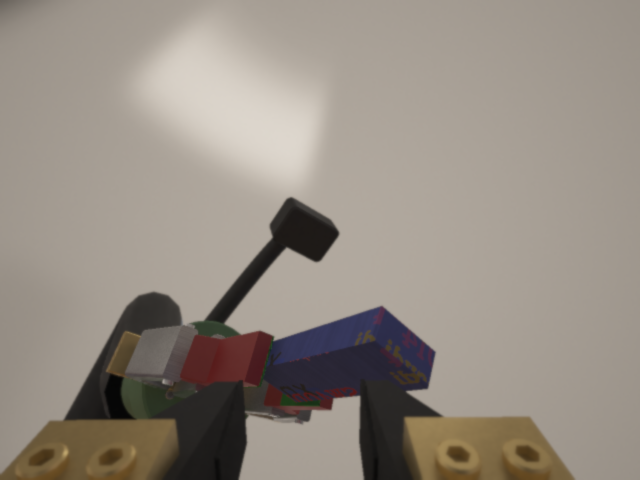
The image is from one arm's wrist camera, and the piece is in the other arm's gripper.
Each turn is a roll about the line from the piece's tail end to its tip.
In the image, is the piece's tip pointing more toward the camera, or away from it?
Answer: Toward

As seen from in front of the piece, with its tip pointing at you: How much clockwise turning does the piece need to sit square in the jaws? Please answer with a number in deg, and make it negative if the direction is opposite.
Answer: -14

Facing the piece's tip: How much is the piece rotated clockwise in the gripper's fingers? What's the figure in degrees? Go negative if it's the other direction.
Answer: 14
